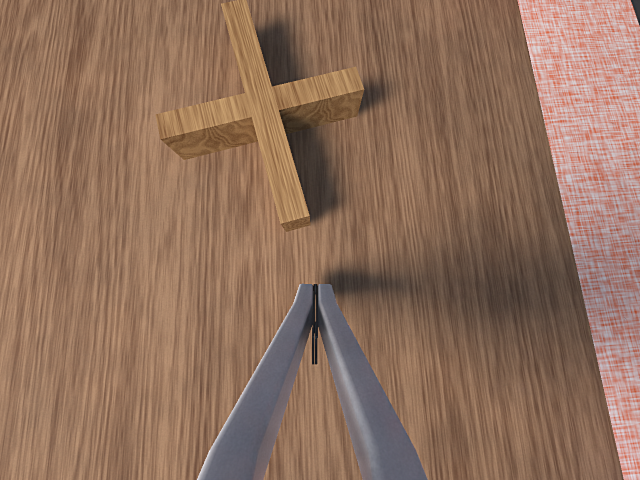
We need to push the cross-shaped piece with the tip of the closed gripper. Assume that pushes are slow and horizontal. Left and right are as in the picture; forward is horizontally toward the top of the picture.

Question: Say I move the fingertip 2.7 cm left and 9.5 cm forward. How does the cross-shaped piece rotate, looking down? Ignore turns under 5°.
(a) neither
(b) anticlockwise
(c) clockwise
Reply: a
